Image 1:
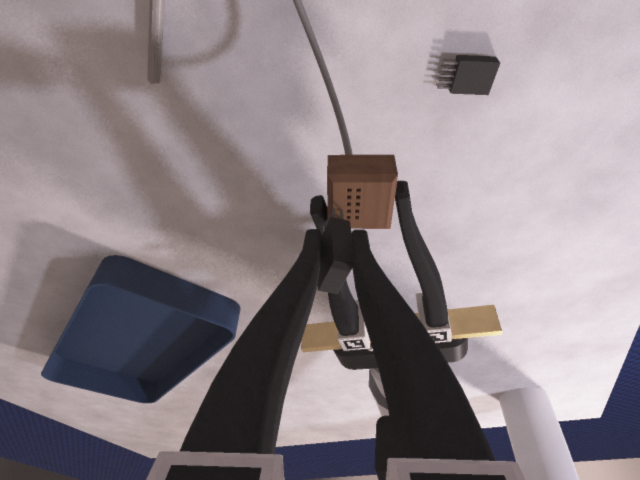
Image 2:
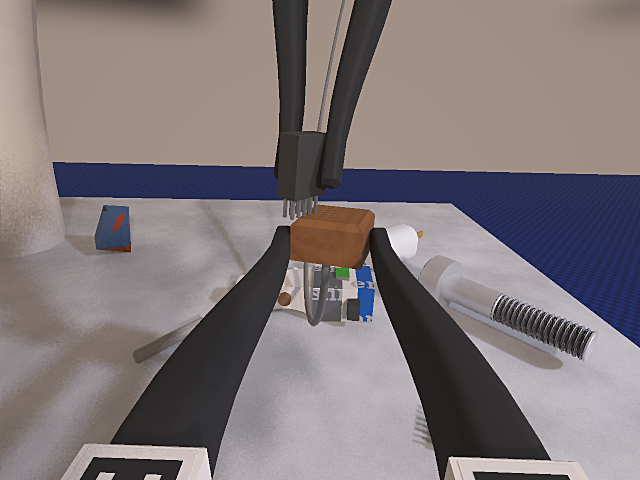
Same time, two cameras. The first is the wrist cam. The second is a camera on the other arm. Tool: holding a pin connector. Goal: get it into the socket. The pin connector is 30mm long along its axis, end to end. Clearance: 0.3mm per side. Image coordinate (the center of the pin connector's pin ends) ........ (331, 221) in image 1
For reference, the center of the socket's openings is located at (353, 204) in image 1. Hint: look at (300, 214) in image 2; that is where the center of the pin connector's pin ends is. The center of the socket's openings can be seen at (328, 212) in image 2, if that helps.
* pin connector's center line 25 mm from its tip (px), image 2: (305, 147)
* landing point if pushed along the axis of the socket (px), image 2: (300, 215)
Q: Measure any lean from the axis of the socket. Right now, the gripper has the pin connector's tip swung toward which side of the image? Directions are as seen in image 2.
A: Left
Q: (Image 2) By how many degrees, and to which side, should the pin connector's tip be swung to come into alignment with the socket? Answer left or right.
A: 3 degrees, right
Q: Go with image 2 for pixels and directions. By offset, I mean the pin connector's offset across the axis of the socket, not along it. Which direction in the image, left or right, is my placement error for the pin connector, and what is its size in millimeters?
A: Left, 10.9 mm
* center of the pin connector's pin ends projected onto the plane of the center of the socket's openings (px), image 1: (331, 221)
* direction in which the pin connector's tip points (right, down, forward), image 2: [-0.09, 0.93, 0.36]
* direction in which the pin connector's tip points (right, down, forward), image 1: [-0.03, -0.71, 0.70]
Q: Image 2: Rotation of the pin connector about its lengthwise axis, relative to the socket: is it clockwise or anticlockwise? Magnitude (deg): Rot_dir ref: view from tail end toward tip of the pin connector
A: clockwise, 19 deg
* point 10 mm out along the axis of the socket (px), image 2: (329, 187)
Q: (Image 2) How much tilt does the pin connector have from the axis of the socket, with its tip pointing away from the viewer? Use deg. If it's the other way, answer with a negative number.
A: +2
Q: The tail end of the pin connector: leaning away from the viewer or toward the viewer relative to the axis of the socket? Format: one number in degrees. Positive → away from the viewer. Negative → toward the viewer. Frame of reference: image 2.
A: -2
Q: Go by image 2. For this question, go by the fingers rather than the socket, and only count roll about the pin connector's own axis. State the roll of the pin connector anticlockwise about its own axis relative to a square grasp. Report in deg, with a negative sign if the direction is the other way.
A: -19
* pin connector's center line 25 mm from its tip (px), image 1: (334, 267)
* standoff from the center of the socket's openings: 0.0003 m
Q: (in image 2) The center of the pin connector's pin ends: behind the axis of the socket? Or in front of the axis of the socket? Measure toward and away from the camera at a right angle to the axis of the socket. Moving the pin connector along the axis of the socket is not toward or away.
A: in front
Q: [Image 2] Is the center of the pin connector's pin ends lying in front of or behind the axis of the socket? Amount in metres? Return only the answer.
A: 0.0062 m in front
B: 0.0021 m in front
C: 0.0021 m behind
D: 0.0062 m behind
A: A
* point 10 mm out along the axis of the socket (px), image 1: (353, 220)
